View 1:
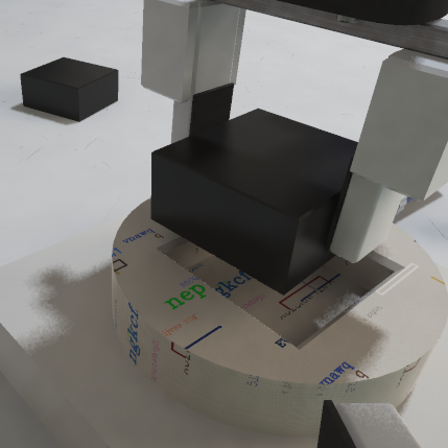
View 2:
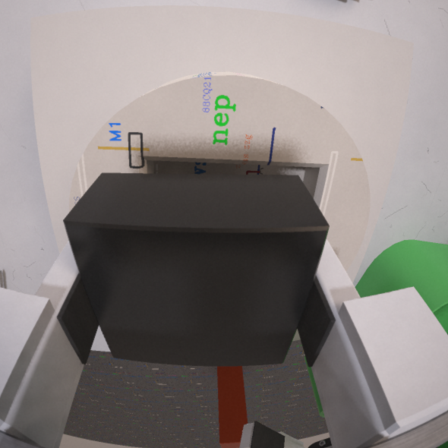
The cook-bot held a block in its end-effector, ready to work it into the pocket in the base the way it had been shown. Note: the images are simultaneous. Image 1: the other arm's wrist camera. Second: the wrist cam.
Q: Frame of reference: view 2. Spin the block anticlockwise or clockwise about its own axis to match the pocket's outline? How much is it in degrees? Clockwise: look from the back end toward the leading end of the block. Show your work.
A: Across its leading end, its midline runs from (118, 248) to (282, 251)
Matched to the pocket, that would run from (117, 245) to (282, 254)
So it's rolled about 3° anticlockwise
Answer: 3° clockwise
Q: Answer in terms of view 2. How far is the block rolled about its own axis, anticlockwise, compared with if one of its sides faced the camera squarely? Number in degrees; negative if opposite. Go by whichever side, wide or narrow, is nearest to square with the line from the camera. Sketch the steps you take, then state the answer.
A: Across its leading end, its midline runs from (118, 248) to (282, 251)
Square to the camera, that would run from (117, 244) to (281, 255)
So it's rolled about 4° anticlockwise
Answer: 4
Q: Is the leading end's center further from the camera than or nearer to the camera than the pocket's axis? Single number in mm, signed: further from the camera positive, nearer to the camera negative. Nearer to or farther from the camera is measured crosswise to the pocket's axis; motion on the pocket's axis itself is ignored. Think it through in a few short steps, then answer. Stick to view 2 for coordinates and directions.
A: View 2: leading end at (199, 252), pocket at (229, 241)
View 1: leading end at (263, 222), pocket at (280, 257)
Let g be the gap along the axis, d the offset away from view 2's camera, and s the offset to the right in view 2
s ≈ -9.6 mm
In view 2 it looks 2.1 mm out along the axis: 0.6 g + 0.8 d + 0.07 s = 2.1
In view 1 it looks 10.1 mm out along the axis: 0.82 g - 0.52 d - 0.24 s = 10.1
Solving: g = 7.9 mm, d = -2.5 mm
Answer: -2.5
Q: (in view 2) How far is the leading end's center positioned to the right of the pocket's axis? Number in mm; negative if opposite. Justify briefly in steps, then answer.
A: Leading end at (199, 252), pocket at (229, 241)
Gap along the axis ≈ 7.9 mm
Pushed straight in, it lands at (199, 237)
Its miss has a component of 29.3 px to the left
Scale that way ≈ 3.04 px/mm
Offset = 29.3 / 3.04 = 9.6 mm
Answer: -9.6
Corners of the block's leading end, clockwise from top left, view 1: (153, 220), (249, 171), (374, 225), (282, 295)
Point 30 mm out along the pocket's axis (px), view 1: (299, 176)
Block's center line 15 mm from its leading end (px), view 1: (269, 182)
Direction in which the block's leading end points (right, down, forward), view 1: [-0.01, 0.80, 0.60]
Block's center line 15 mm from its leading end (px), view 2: (197, 287)
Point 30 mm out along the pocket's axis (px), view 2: (238, 311)
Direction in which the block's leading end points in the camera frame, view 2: [0.03, -0.38, 0.92]
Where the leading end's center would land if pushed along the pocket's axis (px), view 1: (259, 242)
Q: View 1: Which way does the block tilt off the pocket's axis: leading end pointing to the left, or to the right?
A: Right
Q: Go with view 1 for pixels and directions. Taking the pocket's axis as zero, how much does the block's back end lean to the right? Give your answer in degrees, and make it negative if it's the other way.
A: -2
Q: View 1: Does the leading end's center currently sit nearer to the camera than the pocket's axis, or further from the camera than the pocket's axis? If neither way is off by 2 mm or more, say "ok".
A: Further
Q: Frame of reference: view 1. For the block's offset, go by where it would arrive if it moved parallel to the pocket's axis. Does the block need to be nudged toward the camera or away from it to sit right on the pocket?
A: Toward it
